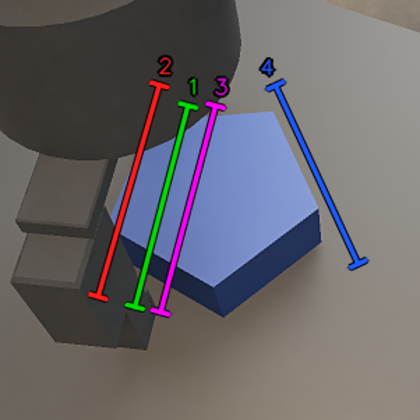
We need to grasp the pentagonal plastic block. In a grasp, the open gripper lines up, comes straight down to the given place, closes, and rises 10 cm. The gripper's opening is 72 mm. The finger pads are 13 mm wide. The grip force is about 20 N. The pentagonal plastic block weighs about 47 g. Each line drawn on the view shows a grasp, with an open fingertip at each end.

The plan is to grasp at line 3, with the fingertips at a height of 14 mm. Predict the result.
It's held firmly, and lifts cleanly.
